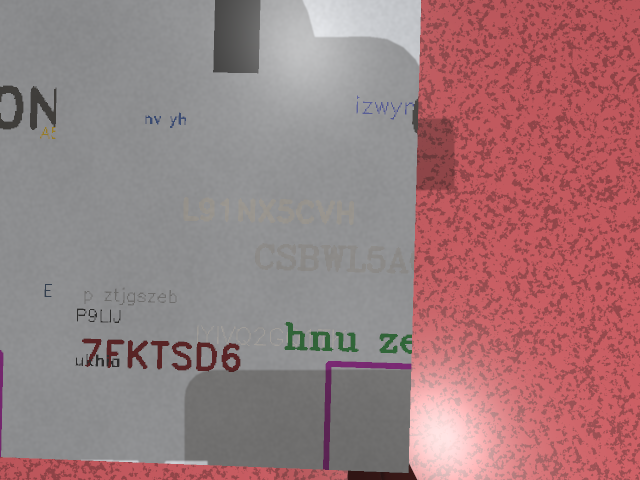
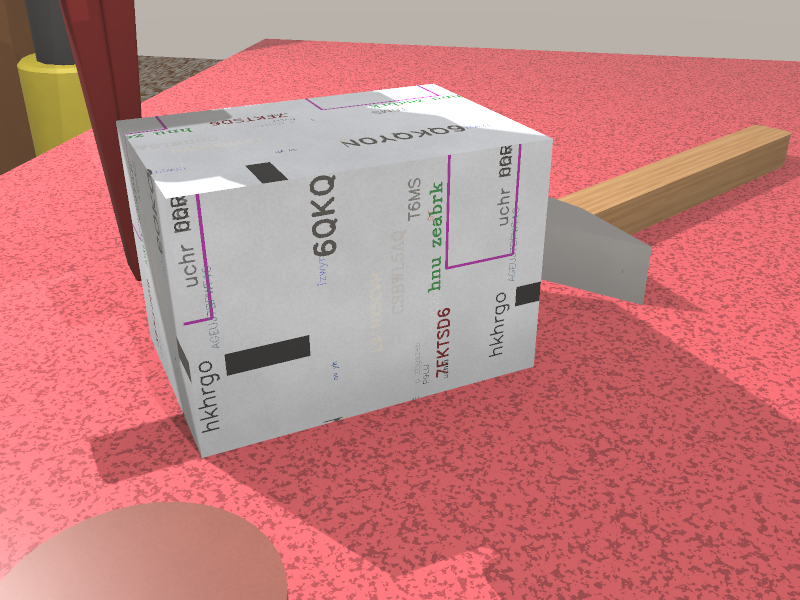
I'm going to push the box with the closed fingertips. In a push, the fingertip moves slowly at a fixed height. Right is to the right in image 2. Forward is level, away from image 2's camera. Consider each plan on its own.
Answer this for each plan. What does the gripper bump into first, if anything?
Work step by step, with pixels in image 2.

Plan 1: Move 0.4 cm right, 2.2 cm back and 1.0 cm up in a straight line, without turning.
Path of the gripper's tip: [140, 273] to [130, 275]
Height above the table: 1.9 cm to 2.9 cm
After 1.0 cm, a finger hits the box at [118, 120].
Answer: The box

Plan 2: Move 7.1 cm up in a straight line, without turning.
Path of the gripper's tip: [140, 273] to [110, 88]
Height above the table: 1.9 cm to 9.0 cm
Nothing is in the way.
Answer: Nothing

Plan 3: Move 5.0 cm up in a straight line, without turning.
Path of the gripper's tip: [140, 273] to [119, 148]
Height above the table: 1.9 cm to 6.9 cm
Nothing is in the way.
Answer: Nothing

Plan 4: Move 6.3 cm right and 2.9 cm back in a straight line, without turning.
Path of the gripper's tip: [140, 273] to [295, 308]
Height above the table: 1.9 cm to 1.9 cm
After 1.2 cm, a finger hits the box at [125, 122].
Answer: The box
